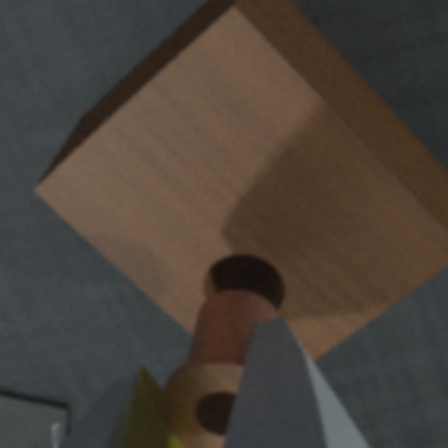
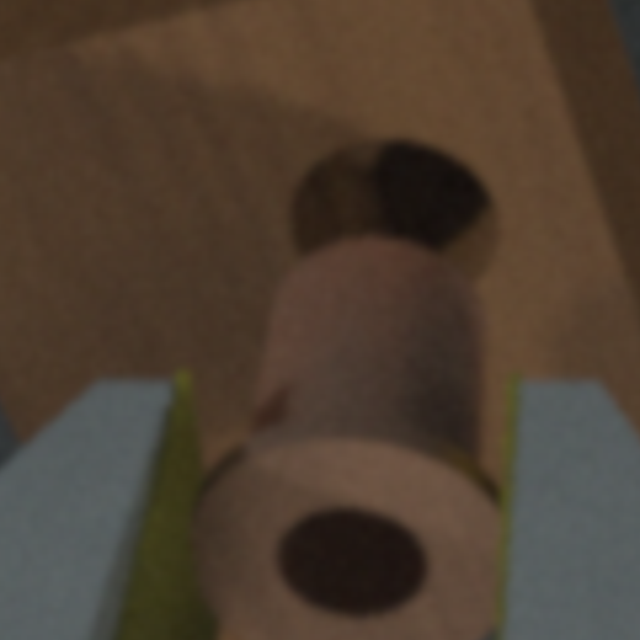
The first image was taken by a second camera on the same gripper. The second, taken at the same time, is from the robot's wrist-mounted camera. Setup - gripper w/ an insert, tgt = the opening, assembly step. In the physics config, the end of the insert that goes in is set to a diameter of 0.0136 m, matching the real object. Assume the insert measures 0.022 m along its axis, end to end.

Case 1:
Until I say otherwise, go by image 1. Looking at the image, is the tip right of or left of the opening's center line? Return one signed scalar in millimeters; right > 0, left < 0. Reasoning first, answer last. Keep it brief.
Tip at (238, 325), opening at (243, 289)
Gap along the axis ≈ 10.8 mm
Pushed straight in, it lands at (244, 288)
Its miss has a component of 0.2 px right
Scale that way ≈ 5.89 px/mm
Offset = 0.2 / 5.89 = 0.0 mm
=> 0.0
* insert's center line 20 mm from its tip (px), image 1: (225, 406)
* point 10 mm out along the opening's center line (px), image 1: (238, 323)
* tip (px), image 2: (380, 325)
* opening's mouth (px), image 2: (394, 226)
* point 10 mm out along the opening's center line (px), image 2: (382, 317)
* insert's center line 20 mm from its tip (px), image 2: (354, 540)
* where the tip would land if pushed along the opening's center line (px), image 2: (393, 227)
